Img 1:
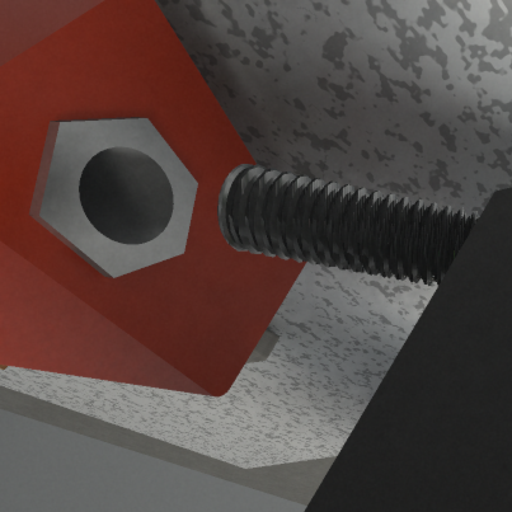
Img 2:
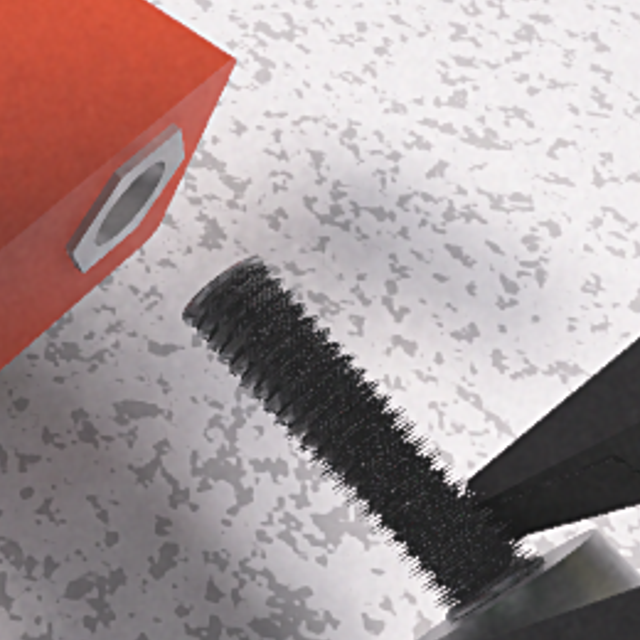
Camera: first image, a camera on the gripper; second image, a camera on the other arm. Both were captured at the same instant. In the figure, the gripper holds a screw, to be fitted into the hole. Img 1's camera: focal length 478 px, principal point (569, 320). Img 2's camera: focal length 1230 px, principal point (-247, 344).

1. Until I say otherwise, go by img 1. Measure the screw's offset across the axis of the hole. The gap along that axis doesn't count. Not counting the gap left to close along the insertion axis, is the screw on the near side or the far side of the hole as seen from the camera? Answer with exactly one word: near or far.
far
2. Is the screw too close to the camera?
No.
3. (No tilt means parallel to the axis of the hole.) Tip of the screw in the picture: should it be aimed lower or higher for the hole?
lower
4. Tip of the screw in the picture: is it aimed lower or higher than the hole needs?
higher
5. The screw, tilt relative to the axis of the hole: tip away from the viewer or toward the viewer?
Toward
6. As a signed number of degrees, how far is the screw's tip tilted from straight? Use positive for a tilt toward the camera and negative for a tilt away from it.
+11°
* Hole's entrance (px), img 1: (130, 197)
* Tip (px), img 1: (242, 206)
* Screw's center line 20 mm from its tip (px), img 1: (357, 229)
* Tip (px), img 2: (220, 286)
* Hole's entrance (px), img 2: (130, 204)
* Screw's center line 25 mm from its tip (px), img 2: (331, 409)
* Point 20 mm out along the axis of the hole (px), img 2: (230, 278)
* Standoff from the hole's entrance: 19.5 mm
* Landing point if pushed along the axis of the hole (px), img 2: (123, 214)
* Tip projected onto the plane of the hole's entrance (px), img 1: (142, 194)
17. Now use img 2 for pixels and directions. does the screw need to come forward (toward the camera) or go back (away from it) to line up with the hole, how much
forward, 0.8 mm
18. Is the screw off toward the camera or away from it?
away
